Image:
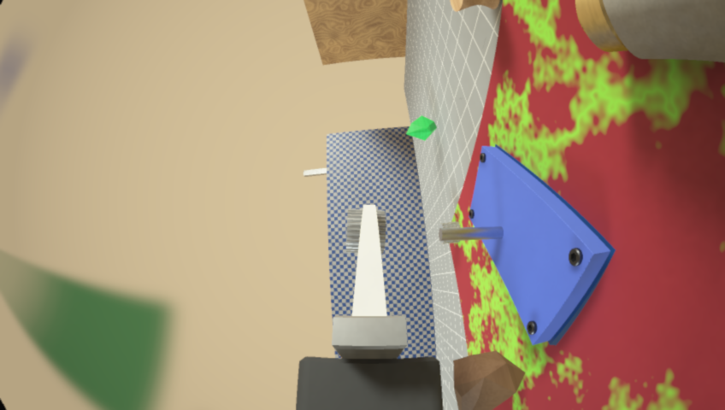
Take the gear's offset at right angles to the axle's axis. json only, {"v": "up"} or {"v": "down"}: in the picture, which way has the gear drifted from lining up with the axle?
{"v": "up"}
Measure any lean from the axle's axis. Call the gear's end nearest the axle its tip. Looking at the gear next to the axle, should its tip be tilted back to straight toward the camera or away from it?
Its tip should be tilted back toward the camera.
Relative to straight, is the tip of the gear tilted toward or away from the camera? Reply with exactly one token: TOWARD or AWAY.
AWAY
